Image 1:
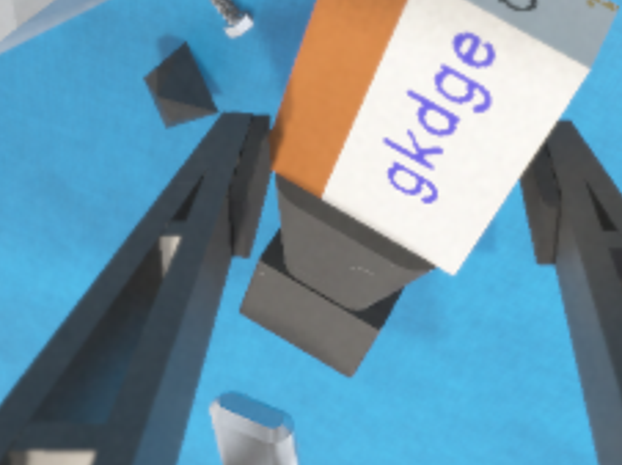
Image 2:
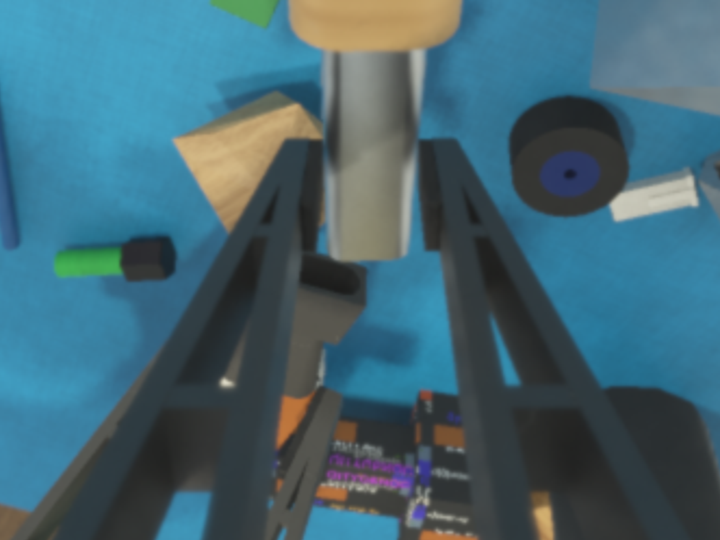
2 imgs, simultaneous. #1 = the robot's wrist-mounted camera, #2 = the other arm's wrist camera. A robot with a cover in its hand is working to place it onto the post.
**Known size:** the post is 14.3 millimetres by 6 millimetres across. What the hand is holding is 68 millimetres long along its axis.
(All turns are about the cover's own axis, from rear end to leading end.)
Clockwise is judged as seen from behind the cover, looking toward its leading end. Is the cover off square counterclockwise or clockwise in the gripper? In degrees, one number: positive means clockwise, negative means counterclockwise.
23.4
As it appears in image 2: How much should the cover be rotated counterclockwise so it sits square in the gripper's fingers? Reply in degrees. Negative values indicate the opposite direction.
-23.4
